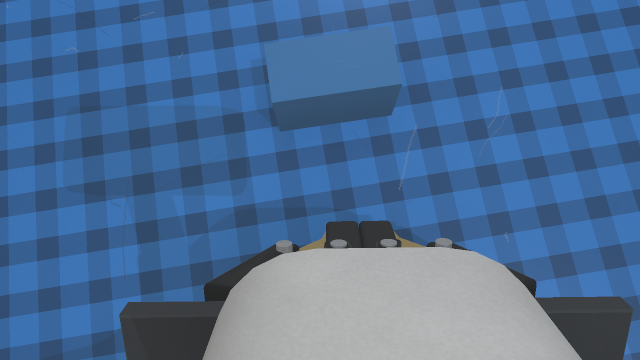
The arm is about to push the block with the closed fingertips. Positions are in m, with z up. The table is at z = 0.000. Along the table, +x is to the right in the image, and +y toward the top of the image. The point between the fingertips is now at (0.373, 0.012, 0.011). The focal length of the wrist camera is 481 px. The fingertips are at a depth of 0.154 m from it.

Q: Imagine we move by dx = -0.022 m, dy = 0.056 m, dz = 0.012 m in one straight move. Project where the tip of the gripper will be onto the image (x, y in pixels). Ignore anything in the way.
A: (290, 64)

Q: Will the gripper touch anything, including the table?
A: Yes.
